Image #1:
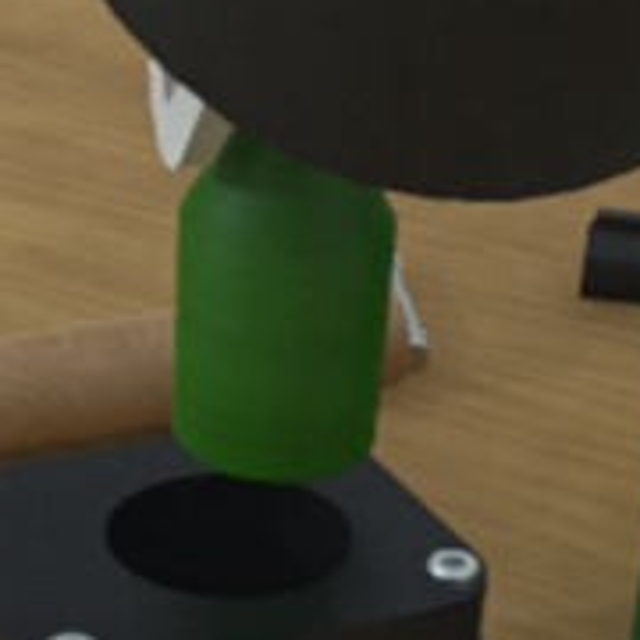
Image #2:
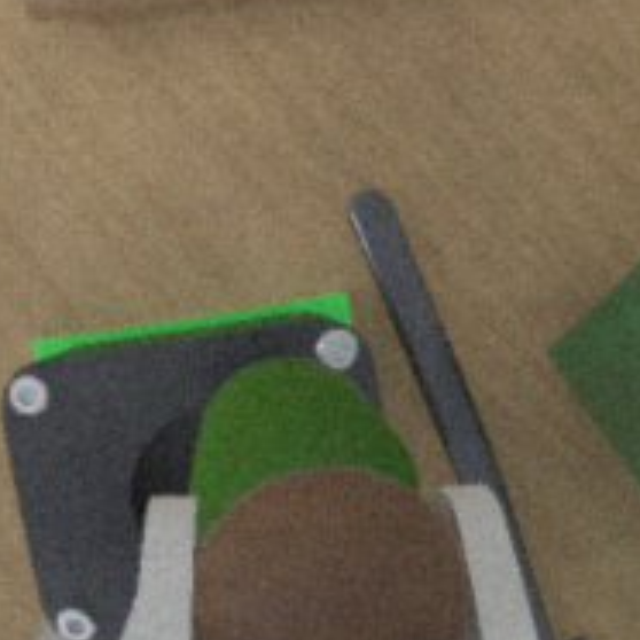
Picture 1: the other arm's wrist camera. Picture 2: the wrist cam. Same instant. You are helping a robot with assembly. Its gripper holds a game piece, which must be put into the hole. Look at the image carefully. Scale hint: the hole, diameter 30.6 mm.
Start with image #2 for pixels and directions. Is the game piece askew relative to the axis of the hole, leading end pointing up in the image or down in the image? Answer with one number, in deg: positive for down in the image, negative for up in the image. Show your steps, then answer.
Leading end at [288, 440]
50 mm back along its center line: [328, 595]
If it were straight, that would be at [327, 560]
The difference has a component of 35.3 px down in the image
At about 10.57 px/mm, that's 35.3 / 10.57 = 3.3 mm
Its rear end leans asin(3.3 / 50) = 4° that way, so its leading end points up in the image
=> -4
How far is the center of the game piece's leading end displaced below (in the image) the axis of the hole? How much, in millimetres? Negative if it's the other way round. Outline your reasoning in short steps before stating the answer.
Leading end at [288, 440], hole at [229, 496]
Gap along the axis ≈ 7.6 mm
Pushed straight in, it lands at [284, 431]
Its miss has a component of 65.4 px up in the image
Scale that way ≈ 6.06 px/mm
Offset = 65.4 / 6.06 = 10.8 mm
=> -10.8
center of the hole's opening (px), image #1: [229, 532]
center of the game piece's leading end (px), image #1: [274, 429]
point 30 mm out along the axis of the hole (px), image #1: [235, 300]
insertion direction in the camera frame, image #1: [-0.03, 0.80, 0.61]
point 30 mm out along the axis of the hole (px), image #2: [226, 563]
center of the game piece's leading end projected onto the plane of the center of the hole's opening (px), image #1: [272, 483]
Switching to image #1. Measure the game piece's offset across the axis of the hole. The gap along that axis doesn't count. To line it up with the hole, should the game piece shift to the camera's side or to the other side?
the camera's side
